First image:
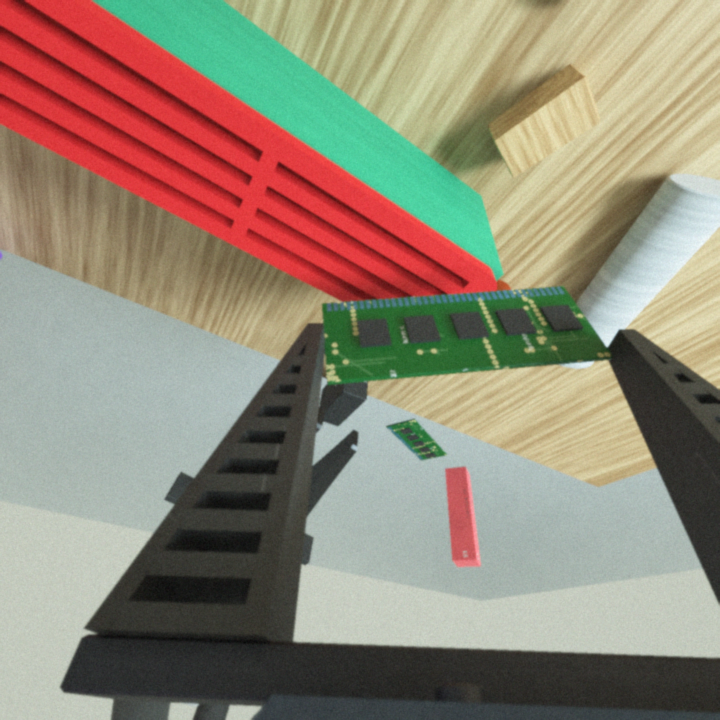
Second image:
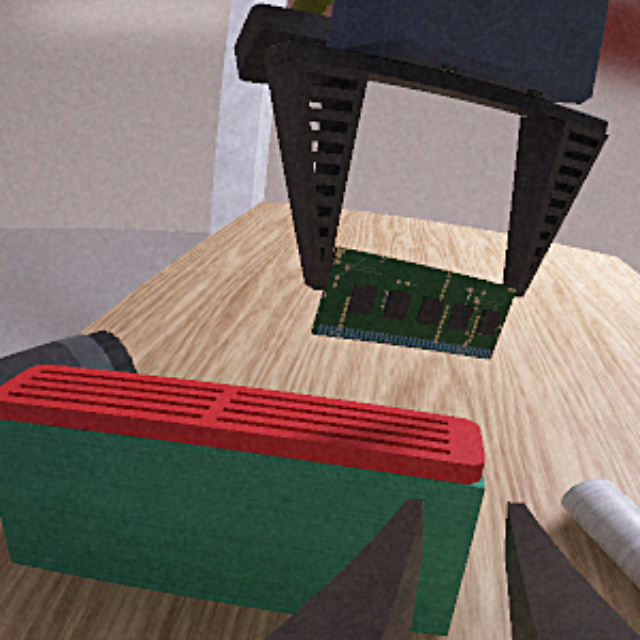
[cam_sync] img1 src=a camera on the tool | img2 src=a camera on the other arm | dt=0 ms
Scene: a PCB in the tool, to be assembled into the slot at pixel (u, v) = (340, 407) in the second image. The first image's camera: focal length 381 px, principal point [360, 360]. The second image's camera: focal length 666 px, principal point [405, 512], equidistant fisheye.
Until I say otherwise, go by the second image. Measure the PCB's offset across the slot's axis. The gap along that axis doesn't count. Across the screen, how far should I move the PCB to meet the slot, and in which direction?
21.4 mm to the left

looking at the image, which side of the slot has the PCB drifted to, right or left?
right

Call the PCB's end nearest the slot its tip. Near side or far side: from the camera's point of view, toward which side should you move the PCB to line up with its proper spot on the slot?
Near side

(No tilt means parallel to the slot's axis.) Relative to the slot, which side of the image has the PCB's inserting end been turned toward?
Left

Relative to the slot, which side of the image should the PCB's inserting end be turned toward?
Right

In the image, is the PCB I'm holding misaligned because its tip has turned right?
No
